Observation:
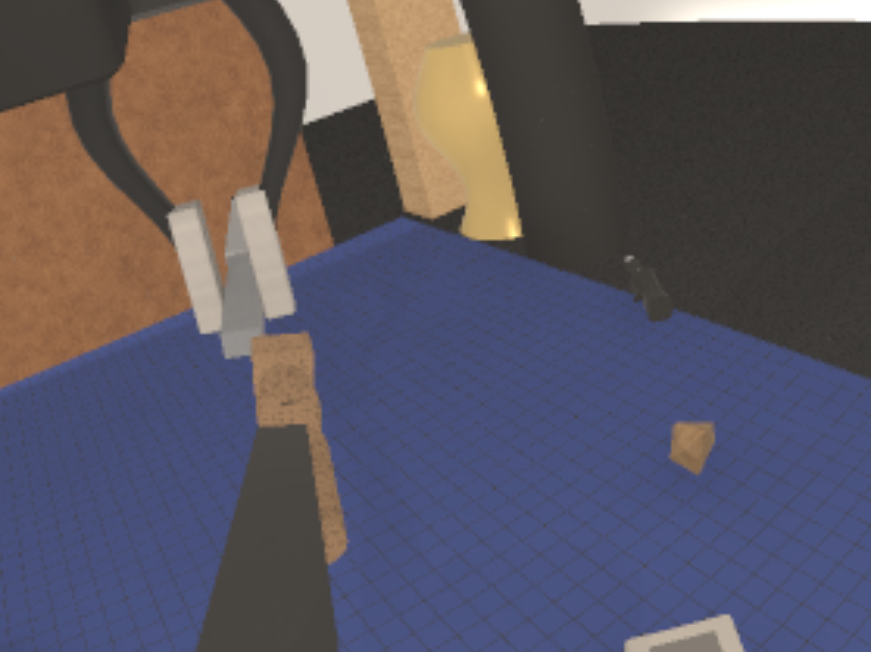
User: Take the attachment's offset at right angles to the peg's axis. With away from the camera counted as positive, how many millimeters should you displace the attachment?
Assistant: -3 mm
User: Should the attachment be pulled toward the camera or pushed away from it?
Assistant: pulled
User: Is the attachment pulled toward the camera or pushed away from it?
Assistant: pushed
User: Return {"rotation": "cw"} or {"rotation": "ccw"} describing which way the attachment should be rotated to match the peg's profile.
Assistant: {"rotation": "ccw"}
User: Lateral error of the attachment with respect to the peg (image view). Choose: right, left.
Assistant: Right
